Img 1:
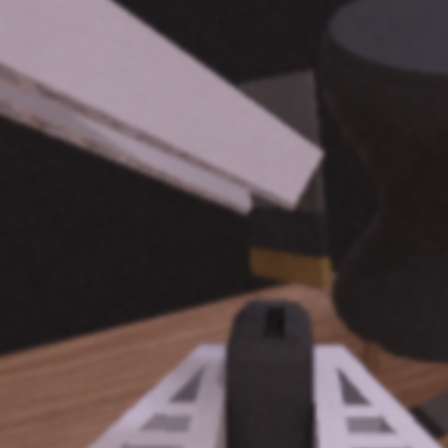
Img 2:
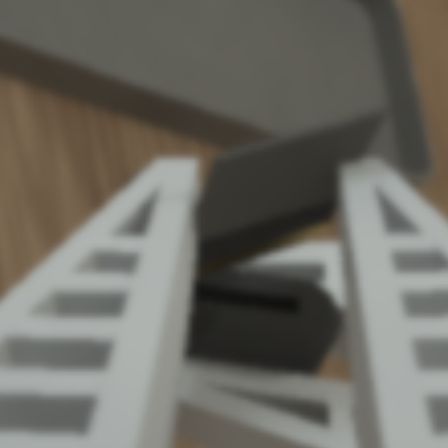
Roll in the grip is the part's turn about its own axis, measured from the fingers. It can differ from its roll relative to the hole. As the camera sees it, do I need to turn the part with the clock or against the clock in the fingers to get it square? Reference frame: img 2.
with

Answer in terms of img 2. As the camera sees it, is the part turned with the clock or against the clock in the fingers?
against

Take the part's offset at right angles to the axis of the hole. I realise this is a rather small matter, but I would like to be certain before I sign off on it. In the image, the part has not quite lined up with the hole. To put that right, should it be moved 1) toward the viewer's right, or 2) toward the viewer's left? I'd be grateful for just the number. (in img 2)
2

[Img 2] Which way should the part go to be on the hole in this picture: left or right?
left

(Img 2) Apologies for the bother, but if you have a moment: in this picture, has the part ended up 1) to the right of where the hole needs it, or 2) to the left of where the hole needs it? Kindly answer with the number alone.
1

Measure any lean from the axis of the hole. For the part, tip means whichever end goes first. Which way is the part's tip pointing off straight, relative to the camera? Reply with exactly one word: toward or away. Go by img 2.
away

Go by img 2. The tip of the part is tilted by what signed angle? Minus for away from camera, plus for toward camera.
-5°

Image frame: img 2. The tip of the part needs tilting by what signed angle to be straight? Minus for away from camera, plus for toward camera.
+5°

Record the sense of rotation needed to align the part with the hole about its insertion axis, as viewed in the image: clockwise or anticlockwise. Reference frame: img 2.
clockwise

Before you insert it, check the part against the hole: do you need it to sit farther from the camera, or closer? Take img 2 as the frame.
Closer

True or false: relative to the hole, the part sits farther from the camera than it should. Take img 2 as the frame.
True
